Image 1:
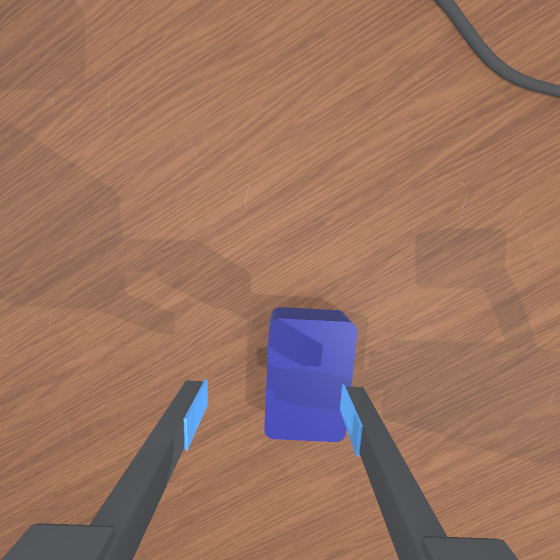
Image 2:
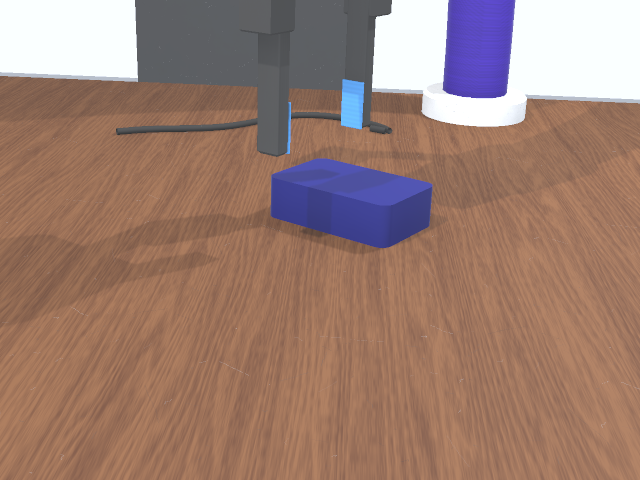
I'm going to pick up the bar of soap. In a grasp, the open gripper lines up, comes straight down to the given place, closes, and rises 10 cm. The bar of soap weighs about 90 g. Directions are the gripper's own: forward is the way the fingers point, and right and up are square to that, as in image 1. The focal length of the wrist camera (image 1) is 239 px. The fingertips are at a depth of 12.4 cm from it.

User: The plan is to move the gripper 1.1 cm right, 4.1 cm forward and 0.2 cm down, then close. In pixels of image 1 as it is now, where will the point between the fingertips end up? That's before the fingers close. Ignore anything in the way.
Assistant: (291, 360)

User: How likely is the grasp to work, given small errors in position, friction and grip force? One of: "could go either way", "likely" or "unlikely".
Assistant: unlikely

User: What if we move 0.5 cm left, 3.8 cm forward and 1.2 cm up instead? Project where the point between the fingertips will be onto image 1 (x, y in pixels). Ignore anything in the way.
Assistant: (269, 341)

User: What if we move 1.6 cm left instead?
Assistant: (243, 393)

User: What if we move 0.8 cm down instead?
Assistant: (273, 407)

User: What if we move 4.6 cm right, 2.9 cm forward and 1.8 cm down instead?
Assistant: (345, 393)

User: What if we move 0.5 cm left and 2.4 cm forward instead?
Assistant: (267, 369)

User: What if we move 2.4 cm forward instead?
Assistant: (275, 369)
